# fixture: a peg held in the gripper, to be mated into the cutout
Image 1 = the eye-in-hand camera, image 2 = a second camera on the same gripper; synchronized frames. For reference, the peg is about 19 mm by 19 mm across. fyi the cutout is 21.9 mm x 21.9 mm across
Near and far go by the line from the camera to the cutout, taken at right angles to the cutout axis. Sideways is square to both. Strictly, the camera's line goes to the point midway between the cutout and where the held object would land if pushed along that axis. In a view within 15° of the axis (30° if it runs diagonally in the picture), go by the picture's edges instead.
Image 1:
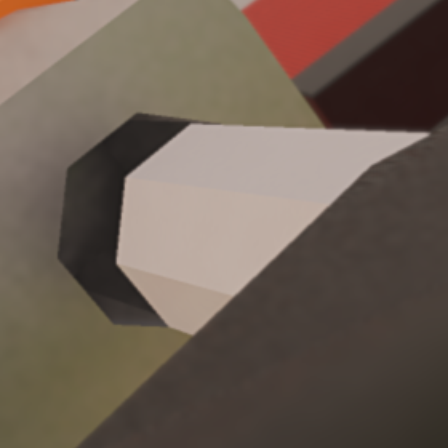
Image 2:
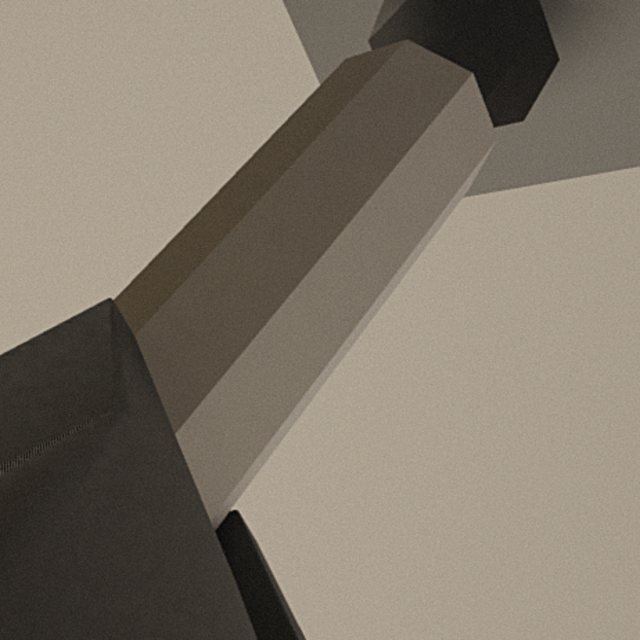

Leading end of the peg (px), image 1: [220, 228]
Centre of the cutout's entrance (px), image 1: [168, 222]
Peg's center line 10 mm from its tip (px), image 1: [263, 236]
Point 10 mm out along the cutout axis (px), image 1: [204, 229]
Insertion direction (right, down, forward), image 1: [-0.58, -0.06, 0.81]
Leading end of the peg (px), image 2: [407, 125]
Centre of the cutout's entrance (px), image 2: [459, 49]
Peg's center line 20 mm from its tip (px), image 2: [324, 222]
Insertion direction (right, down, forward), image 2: [0.58, -0.64, 0.50]
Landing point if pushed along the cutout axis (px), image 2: [465, 56]
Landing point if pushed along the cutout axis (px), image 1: [158, 217]

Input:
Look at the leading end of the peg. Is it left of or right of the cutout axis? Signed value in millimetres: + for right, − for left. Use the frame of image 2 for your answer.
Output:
+1.1

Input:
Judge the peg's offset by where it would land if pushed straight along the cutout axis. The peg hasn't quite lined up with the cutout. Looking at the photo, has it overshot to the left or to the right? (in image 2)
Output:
It has overshot to the right.
